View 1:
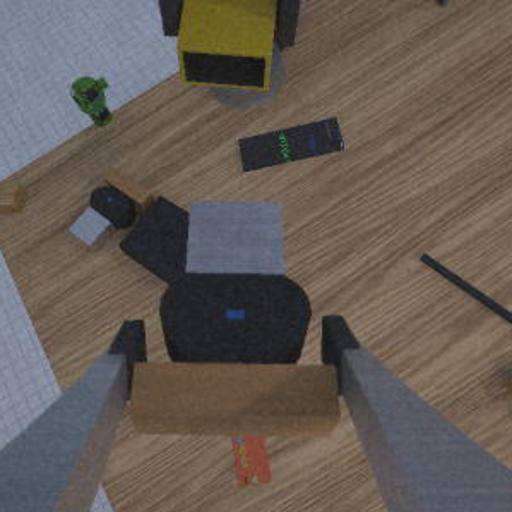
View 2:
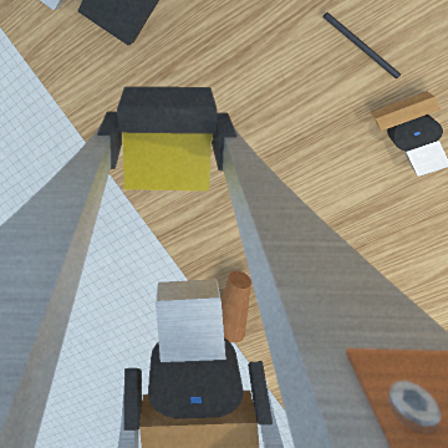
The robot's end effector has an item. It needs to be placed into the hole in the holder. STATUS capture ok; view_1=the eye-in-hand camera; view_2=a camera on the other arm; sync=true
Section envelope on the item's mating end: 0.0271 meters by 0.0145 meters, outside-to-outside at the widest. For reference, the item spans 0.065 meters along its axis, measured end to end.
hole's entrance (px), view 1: (224, 70)
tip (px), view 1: (235, 215)
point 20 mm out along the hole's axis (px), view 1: (217, 119)
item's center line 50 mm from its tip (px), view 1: (234, 367)
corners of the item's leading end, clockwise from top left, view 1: (192, 200), (278, 201), (275, 230), (194, 229)
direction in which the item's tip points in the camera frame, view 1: [0.02, -0.82, 0.57]
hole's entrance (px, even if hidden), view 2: (166, 177)
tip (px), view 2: (187, 289)
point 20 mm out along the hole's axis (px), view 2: (166, 220)
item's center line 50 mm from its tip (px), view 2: (196, 401)
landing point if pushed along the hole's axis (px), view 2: (190, 177)
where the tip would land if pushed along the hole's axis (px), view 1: (251, 71)

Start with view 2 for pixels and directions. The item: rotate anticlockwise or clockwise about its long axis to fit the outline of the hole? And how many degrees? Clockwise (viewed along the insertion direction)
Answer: 0°

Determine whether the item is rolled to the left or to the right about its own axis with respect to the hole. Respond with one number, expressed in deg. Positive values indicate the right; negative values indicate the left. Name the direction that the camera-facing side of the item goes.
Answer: 0

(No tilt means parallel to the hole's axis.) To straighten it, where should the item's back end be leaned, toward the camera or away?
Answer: It should be leaned away from the camera.

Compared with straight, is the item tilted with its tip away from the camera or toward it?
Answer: It's tilted with its tip away from the camera.

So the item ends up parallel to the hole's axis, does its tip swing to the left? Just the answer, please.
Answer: no

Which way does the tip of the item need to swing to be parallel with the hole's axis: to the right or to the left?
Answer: right
